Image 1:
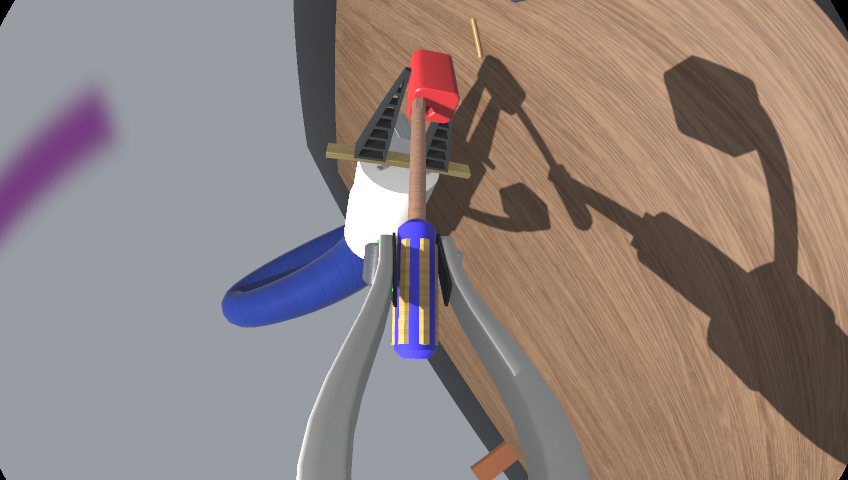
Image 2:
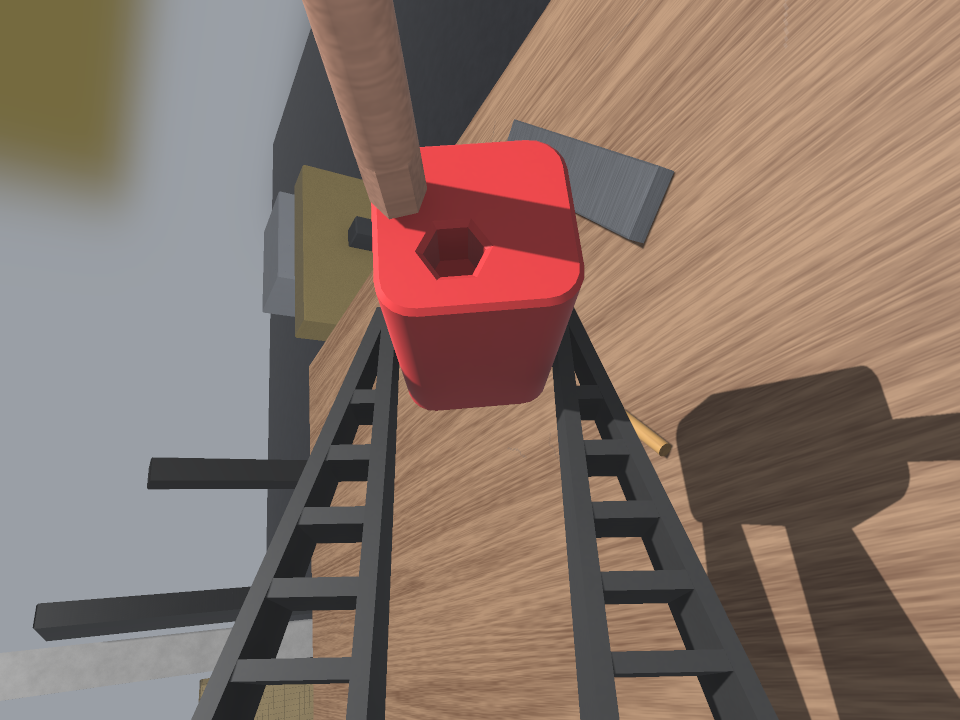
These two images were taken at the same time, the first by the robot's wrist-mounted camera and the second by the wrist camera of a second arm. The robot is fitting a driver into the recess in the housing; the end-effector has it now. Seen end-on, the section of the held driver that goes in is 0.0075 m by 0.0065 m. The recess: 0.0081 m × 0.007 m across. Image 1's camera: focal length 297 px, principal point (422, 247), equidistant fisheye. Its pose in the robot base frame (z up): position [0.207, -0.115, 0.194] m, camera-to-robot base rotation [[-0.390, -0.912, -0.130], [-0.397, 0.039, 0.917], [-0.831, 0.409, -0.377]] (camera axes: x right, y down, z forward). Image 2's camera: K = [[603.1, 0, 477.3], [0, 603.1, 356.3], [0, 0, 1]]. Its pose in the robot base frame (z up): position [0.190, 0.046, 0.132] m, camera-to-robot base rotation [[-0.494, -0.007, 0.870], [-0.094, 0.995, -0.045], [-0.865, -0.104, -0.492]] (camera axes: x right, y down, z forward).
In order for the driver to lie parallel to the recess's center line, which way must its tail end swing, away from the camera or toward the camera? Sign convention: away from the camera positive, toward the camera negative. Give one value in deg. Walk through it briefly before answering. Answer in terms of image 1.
If it were straight, the driver would be seen about 41° from end-on
It's seen about 40° from end-on
Its tail end leans 41 - 40 = 1° toward the camera, so its leading end points away from the camera
=> 1
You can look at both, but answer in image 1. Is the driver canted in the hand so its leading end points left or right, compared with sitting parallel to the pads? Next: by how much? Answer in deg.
right, 2°
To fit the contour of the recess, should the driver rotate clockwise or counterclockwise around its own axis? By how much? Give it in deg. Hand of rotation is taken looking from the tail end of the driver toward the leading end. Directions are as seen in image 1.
clockwise, 9°
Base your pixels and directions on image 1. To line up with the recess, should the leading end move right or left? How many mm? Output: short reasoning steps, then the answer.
Leading end at (419, 101), recess at (426, 111)
Gap along the axis ≈ 1.0 mm
Pushed straight in, it lands at (418, 100)
Its miss has a component of 7.4 px left
Scale that way ≈ 1.74 px/mm
Offset = 7.4 / 1.74 = 4.3 mm
=> right, 4.3 mm
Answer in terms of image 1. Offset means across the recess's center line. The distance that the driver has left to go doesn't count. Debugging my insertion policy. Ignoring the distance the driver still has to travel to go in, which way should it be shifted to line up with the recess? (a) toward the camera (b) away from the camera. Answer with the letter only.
b
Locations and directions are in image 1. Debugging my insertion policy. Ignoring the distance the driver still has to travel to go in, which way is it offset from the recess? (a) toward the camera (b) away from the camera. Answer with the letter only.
a
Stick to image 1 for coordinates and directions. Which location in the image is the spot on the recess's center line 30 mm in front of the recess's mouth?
(429, 149)
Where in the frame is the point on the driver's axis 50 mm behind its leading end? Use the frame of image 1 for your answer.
(417, 170)
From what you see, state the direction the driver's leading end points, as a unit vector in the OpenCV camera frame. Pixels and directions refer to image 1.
[0.01, -0.93, 0.37]
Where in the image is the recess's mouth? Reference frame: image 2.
(454, 248)
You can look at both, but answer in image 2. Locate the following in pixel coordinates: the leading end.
(399, 197)
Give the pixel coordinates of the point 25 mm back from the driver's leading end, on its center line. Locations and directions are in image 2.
(356, 32)
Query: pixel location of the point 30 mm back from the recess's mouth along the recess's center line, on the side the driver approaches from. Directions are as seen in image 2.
(443, 54)
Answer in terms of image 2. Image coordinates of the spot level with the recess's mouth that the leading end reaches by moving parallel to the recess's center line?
(400, 201)
